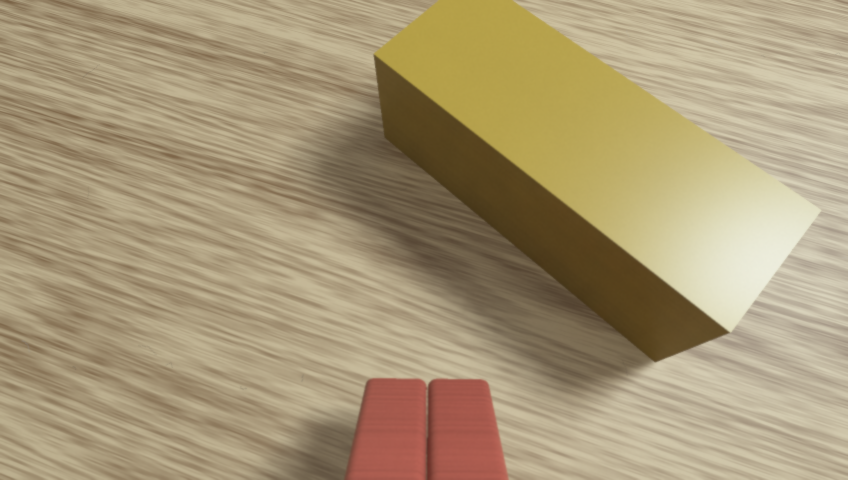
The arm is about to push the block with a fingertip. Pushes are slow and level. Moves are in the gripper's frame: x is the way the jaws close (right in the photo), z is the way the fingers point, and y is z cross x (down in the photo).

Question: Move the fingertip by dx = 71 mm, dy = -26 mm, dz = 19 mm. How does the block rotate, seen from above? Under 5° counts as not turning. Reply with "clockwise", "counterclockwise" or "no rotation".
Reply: counterclockwise
